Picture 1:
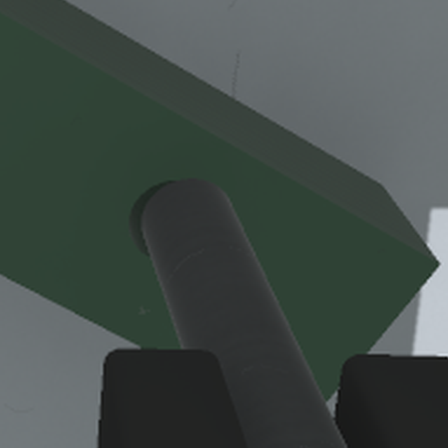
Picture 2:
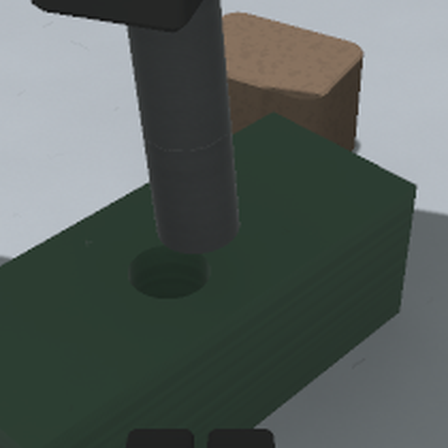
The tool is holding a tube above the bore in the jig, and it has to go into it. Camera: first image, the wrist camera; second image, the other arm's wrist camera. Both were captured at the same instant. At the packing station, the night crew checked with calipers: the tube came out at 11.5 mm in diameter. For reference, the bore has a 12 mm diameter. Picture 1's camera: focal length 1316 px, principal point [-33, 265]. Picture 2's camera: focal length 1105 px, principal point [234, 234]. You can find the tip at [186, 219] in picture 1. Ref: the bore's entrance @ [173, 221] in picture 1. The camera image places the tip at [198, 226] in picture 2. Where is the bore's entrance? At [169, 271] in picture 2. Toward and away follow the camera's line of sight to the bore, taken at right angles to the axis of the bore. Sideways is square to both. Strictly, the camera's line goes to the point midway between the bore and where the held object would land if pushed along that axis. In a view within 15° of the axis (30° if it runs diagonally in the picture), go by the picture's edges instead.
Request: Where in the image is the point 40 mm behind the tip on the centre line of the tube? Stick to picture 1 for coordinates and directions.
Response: [264, 412]

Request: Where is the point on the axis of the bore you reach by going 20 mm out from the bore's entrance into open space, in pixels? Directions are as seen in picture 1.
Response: [198, 291]

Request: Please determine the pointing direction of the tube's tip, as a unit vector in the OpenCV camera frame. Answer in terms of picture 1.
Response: [-0.05, -0.51, 0.86]

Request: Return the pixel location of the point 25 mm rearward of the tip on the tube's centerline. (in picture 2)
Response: [180, 71]

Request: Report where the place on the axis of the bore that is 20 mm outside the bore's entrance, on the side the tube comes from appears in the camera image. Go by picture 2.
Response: [164, 157]

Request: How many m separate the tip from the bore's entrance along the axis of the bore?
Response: 0.0091 m

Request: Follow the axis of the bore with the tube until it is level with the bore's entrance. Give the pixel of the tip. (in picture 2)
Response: [199, 276]

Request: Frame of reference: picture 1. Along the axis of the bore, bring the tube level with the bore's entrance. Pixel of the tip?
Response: [176, 190]

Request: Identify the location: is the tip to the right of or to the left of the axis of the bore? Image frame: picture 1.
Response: right

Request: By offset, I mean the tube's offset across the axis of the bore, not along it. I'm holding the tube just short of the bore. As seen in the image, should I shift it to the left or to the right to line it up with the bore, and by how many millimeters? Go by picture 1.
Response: To the left, 1.7 mm

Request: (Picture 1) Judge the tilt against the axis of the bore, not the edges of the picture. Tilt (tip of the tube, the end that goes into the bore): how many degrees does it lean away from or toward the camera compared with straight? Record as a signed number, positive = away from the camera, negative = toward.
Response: -5°

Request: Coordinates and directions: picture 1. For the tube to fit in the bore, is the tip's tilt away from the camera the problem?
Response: No

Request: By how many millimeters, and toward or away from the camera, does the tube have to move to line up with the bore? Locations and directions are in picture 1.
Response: 4.2 mm away from the camera.

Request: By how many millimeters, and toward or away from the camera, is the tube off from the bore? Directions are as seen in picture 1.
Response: 4.2 mm toward the camera.
